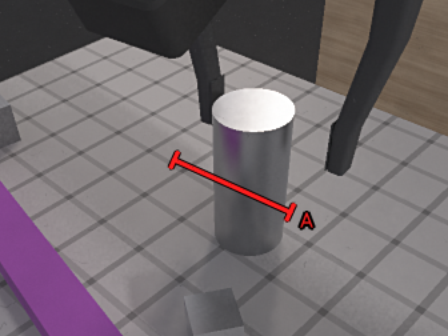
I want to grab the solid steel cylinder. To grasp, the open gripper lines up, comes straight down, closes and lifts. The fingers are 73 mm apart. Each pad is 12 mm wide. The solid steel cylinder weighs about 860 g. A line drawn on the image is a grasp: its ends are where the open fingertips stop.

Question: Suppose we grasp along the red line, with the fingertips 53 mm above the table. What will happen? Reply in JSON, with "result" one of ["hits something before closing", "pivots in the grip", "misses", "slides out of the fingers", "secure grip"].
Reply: {"result": "slides out of the fingers"}
